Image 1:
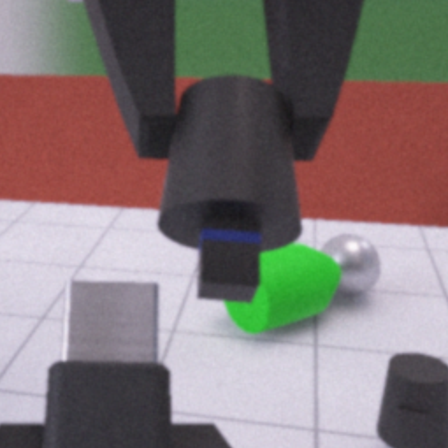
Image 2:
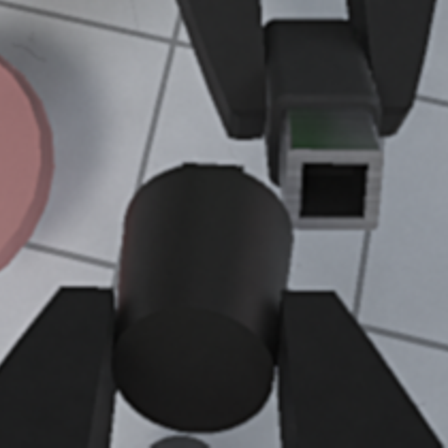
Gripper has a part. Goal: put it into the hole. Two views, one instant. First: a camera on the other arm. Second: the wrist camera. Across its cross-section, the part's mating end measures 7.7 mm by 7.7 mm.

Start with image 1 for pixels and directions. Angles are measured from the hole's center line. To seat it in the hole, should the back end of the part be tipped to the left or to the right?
left
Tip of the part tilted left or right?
Left
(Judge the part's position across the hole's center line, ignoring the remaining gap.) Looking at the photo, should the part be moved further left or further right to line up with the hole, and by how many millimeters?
Further left, 15.2 mm
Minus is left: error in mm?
15.2 mm
